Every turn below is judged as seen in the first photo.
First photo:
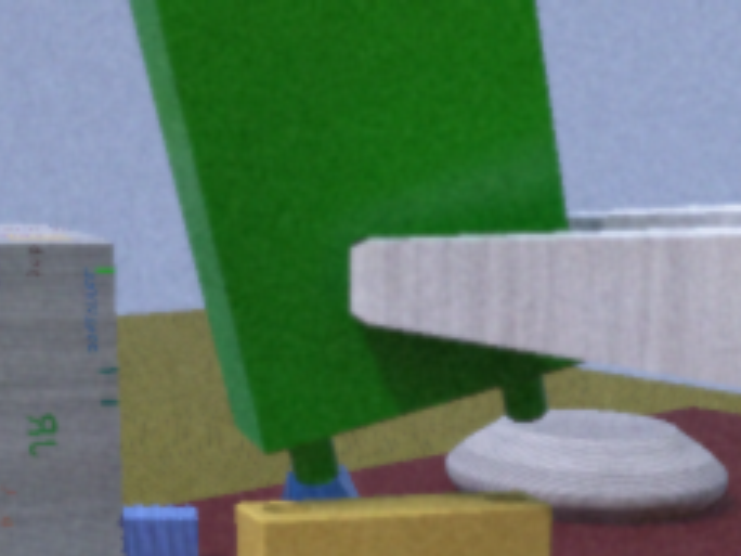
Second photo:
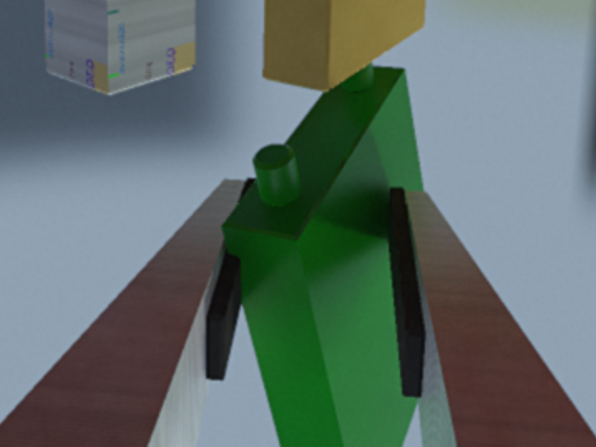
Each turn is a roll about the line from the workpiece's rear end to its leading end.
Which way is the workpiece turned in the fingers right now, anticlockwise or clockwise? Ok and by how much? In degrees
Anticlockwise, 22°
